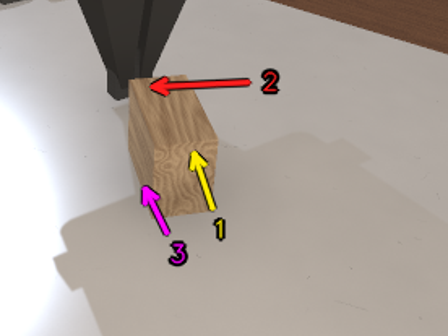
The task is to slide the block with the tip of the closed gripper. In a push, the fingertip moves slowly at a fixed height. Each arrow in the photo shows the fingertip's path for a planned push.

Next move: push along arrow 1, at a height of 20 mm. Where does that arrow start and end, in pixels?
From (212, 208) to (194, 154)

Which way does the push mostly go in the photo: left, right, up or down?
up

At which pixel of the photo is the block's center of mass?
(169, 144)

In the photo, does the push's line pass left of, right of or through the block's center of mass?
Right of it

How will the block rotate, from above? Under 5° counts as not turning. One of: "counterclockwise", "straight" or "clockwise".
counterclockwise
